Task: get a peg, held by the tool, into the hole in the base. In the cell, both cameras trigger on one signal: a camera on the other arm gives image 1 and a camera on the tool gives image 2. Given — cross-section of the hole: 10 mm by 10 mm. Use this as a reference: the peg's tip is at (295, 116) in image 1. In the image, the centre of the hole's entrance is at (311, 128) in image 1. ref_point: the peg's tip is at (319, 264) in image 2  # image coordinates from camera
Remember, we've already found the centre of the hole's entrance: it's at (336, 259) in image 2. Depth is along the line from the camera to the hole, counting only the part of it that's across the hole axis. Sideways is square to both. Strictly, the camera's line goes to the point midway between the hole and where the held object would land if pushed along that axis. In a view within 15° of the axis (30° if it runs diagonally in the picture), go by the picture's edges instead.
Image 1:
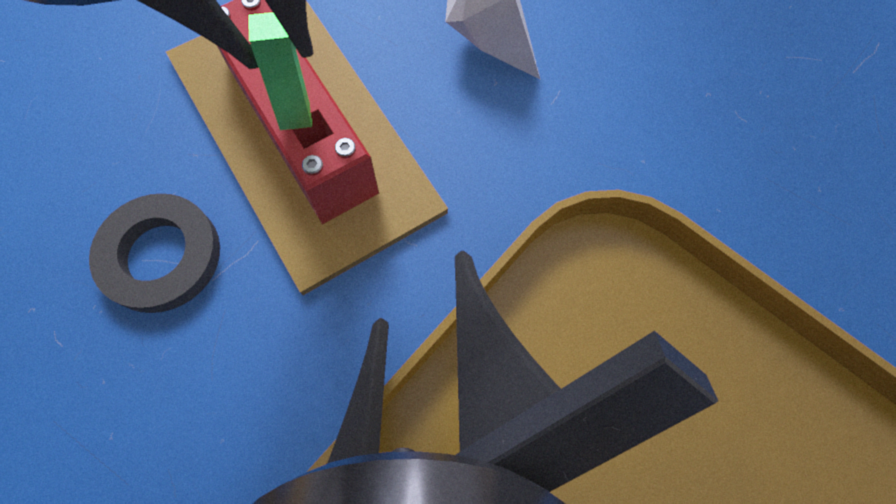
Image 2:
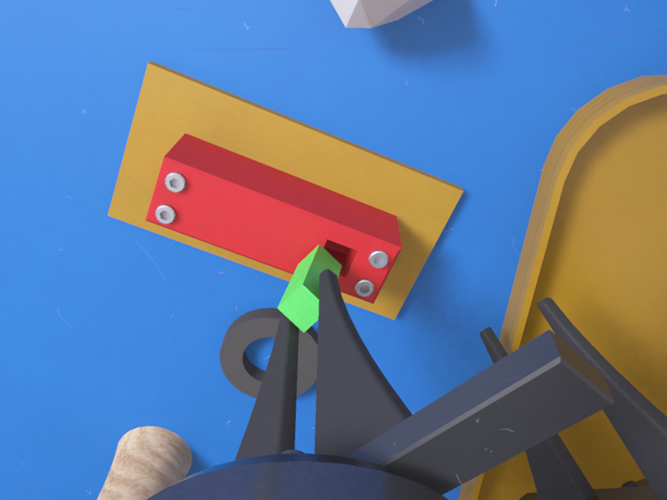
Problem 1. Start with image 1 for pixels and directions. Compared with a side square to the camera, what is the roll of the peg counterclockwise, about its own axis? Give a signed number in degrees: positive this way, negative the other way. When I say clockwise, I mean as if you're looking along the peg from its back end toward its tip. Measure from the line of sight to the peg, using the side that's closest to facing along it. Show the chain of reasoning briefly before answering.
Across its tip, its midline runs from (279, 118) to (310, 114)
Square to the camera, that would run from (279, 120) to (310, 112)
So it's rolled about 9° clockwise
Final answer: -9
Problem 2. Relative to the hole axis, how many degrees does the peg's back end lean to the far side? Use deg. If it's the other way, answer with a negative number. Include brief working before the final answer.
If it were straight, the peg would be seen about 35° from end-on
It's seen about 44° from end-on
Its back end leans 44 - 35 = 9° to the far side, so its tip points to the near side
Final answer: +9
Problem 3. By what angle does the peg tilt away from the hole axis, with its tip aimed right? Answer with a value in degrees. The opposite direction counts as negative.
-4
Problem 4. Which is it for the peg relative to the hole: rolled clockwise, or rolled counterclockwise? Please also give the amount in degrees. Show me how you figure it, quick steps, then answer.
Across its tip, its midline runs from (279, 118) to (310, 114)
Matched to the hole, that would run from (280, 122) to (309, 110)
So it's rolled about 22° clockwise
Final answer: 22 degrees clockwise
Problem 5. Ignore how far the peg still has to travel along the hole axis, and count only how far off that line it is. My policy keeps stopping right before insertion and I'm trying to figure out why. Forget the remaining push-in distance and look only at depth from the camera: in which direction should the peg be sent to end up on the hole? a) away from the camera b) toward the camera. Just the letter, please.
b
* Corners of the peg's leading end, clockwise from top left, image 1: (278, 106), (309, 103), (311, 126), (279, 130)
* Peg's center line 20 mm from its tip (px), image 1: (279, 65)
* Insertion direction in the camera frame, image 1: [-0.01, 0.35, 0.94]
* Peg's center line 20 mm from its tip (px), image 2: (310, 289)
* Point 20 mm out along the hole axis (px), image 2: (334, 291)
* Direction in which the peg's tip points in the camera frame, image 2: [0.10, -0.31, 0.94]
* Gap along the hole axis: 2.8 mm
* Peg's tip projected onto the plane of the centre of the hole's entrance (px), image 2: (320, 260)
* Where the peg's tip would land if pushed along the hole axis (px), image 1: (297, 121)
